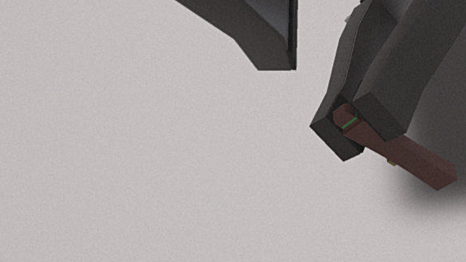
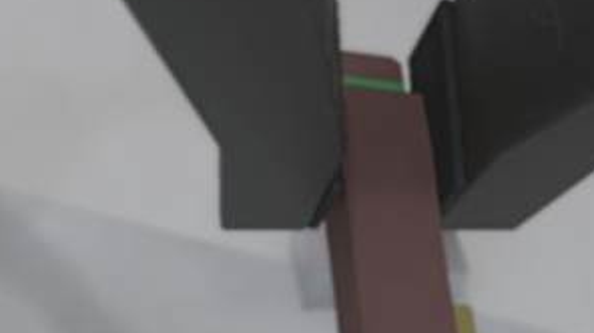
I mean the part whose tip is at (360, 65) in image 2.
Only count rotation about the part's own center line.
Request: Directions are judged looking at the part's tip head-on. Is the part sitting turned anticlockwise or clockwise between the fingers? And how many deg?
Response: 9° anticlockwise

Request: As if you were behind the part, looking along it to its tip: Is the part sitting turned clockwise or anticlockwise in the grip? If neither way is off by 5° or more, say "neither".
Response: clockwise

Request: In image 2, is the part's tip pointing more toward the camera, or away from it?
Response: away
